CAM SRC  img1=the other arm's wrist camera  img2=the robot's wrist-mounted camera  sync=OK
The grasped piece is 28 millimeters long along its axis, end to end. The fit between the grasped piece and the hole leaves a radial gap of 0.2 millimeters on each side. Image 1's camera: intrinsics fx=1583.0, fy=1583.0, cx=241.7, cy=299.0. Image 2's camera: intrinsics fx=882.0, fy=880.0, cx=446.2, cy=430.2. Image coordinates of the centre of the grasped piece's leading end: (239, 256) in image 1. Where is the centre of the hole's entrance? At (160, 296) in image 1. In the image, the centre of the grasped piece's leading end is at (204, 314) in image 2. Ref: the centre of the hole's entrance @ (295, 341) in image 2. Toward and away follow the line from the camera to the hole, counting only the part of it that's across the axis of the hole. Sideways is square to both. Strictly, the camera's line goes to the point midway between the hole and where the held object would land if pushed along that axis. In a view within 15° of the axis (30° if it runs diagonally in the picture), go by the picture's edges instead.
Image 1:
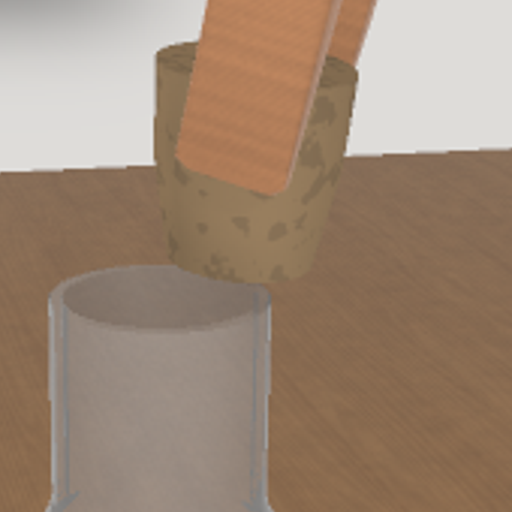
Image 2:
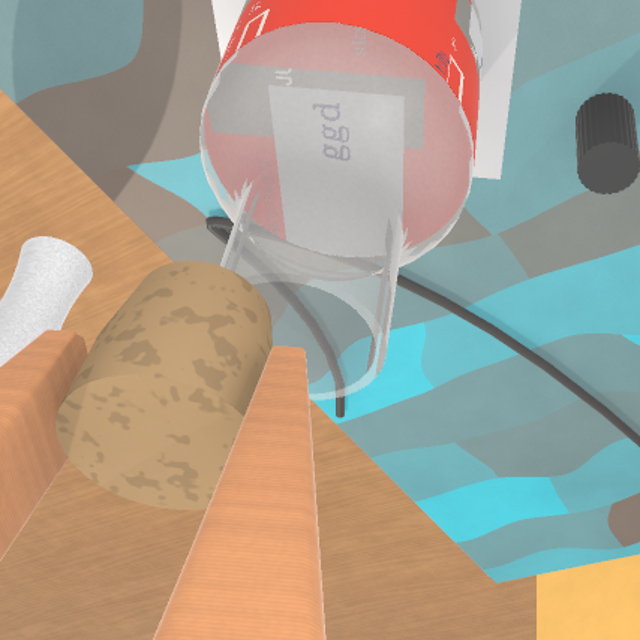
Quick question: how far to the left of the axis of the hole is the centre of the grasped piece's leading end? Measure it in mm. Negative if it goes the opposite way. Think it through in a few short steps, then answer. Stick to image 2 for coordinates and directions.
Leading end at (204, 314), hole at (295, 341)
Gap along the axis ≈ 2.6 mm
Pushed straight in, it lands at (208, 302)
Its miss has a component of 94.2 px to the left
Scale that way ≈ 6.43 px/mm
Offset = 94.2 / 6.43 = 14.7 mm
Final answer: +14.7

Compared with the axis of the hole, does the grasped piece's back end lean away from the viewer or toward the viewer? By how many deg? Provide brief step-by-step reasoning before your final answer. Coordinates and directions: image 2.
Leading end at (204, 314)
20 mm back along its center line: (175, 407)
If it were straight, that would be at (171, 414)
The difference has a component of 7.4 px toward the viewer
At about 4.16 px/mm, that's 7.4 / 4.16 = 1.8 mm
Its back end leans asin(1.8 / 20) = 5° that way, so its leading end points away from the viewer
Final answer: Toward, 5°

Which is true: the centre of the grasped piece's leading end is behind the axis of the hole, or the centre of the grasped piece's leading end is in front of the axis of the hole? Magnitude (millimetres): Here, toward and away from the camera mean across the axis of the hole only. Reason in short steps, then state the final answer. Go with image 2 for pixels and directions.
Image 2: leading end at (204, 314), hole at (295, 341)
Image 1: leading end at (239, 256), hole at (160, 296)
Let g be the gap along the axis, d the offset away from image 2's camera, and s the offset to the right in image 2
s ≈ -14.7 mm
In image 2 it looks -0.8 mm out along the axis: 0.74 g + 0.67 d + 0.04 s = -0.8
In image 1 it looks 11.0 mm across the axis (right is positive): -0.81 d - 0.58 s = 11.0
Solving: g = 2.5 mm, d = -3.1 mm
Final answer: In front, 3.1 mm

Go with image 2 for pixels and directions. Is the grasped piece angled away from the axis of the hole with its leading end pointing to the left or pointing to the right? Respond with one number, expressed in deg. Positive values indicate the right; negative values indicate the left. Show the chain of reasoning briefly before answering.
Leading end at (204, 314)
20 mm back along its center line: (175, 407)
If it were straight, that would be at (171, 414)
The difference has a component of 2.1 px to the right
At about 7.43 px/mm, that's 2.1 / 7.43 = 0.3 mm
Its back end leans asin(0.3 / 20) = 1° that way, so its leading end points to the left
Final answer: -1
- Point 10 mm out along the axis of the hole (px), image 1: (160, 224)
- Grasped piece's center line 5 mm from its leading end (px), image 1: (242, 223)
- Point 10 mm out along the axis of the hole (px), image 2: (284, 388)
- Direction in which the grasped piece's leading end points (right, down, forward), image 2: [0.02, -0.74, 0.67]
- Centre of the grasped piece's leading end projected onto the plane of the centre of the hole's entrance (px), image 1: (238, 274)

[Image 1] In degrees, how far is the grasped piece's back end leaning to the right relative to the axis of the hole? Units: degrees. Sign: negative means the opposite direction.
+4

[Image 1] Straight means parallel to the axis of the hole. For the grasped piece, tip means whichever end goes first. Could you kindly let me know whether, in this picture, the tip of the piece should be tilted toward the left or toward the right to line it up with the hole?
The tip should be tilted toward the right.

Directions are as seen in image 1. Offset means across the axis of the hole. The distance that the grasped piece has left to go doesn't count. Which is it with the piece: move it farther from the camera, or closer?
Move it closer to the camera, 10.4 mm.

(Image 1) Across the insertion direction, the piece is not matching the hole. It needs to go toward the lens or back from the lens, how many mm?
Toward the lens, 10.4 mm.
